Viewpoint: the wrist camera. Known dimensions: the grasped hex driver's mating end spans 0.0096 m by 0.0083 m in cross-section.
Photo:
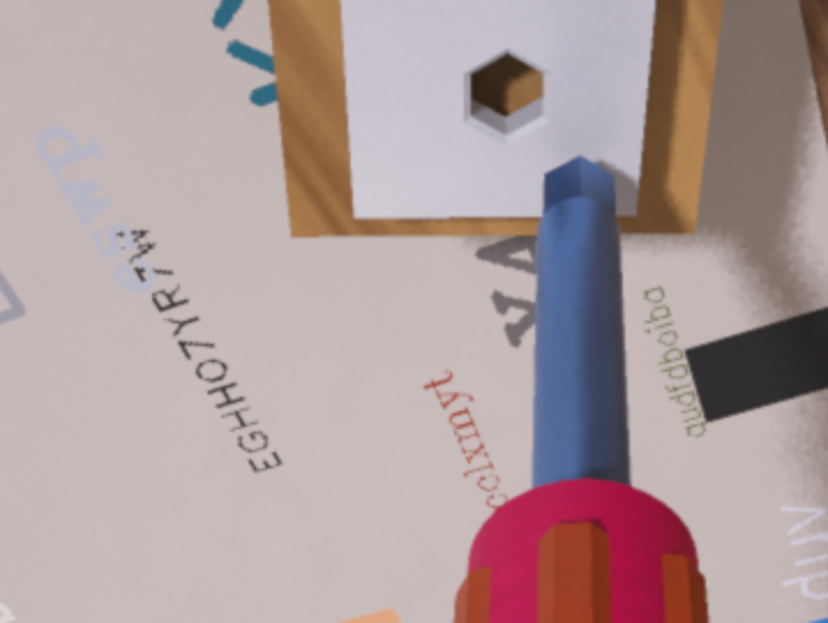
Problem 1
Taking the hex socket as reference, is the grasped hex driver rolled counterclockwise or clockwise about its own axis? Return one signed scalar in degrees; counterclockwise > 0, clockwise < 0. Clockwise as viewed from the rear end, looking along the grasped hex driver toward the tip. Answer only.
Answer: 0
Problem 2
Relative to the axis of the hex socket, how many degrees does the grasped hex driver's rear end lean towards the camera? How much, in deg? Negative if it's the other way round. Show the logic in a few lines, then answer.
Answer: If it were straight, the grasped hex driver would be seen about 30° from end-on
It's seen about 29° from end-on
Its rear end leans 30 - 29 = 1° closer to the camera, so its tip points farther from the camera
Final answer: 1
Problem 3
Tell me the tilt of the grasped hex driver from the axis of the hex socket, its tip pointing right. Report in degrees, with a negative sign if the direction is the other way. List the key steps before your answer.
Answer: Tip at (578, 190)
50 mm back along its center line: (581, 454)
If it were straight, that would be at (604, 460)
The difference has a component of 23.6 px left
At about 10.26 px/mm, that's 23.6 / 10.26 = 2.3 mm
Its rear end leans asin(2.3 / 50) = 3° that way, so its tip points right
Final answer: 3
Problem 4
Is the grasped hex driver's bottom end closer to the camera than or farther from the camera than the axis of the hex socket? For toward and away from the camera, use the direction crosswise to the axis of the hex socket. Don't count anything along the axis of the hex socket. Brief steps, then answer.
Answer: Tip at (578, 190), hex socket at (507, 98)
Gap along the axis ≈ 6.2 mm
Pushed straight in, it lands at (575, 163)
Its miss has a component of 72.6 px farther from the camera
Scale that way ≈ 7.96 px/mm
Offset = 72.6 / 7.96 = 9.1 mm
Final answer: Farther
